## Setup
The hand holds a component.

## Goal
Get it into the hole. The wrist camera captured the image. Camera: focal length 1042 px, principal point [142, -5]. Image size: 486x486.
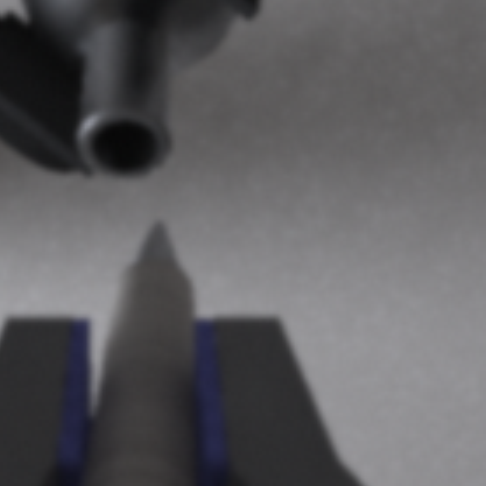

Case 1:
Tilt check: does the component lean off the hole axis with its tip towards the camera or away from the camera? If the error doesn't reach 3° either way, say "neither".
away
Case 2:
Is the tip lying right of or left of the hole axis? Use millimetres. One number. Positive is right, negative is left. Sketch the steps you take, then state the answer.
Tip at [158, 226], hole at [124, 146]
Gap along the axis ≈ 1.6 mm
Pushed straight in, it lands at [158, 216]
Its miss has a component of 35.2 px right
Scale that way ≈ 8.85 px/mm
Offset = 35.2 / 8.85 = 4.0 mm
Answer: +4.0
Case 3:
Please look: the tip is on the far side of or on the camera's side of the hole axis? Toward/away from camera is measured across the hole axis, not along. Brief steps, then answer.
Tip at [158, 226], hole at [124, 146]
Gap along the axis ≈ 1.6 mm
Pushed straight in, it lands at [158, 216]
Its miss has a component of 69.4 px away from the camera
Scale that way ≈ 6.72 px/mm
Offset = 69.4 / 6.72 = 10.3 mm
Answer: far side
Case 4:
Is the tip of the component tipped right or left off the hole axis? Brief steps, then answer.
Tip at [158, 226]
30 mm back along its center line: [149, 361]
If it were straight, that would be at [160, 464]
The difference has a component of 13.1 px left
At about 11.39 px/mm, that's 13.1 / 11.39 = 1.2 mm
Its back end leans asin(1.2 / 30) = 2° that way, so its tip points right
Answer: right
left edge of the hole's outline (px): [90, 145]
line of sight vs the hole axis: 40°
